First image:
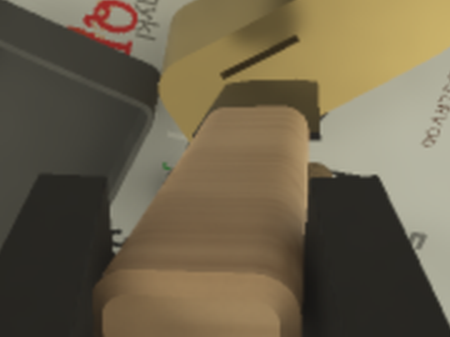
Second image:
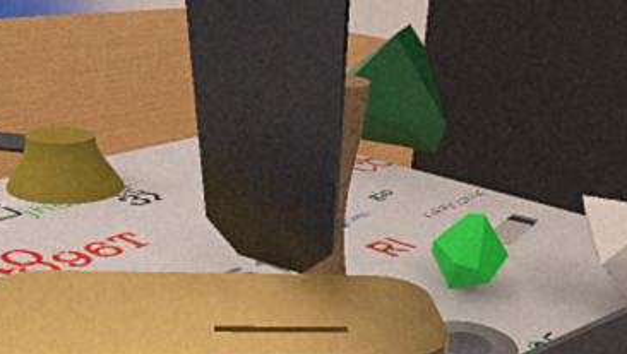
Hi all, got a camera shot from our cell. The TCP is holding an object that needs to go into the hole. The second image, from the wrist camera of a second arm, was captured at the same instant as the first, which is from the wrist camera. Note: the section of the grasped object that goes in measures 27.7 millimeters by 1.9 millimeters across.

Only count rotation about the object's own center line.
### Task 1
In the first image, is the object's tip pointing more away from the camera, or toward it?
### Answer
away

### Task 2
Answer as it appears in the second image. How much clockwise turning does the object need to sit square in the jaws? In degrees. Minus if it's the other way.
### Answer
2.3

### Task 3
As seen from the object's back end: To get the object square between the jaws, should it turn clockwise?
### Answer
yes
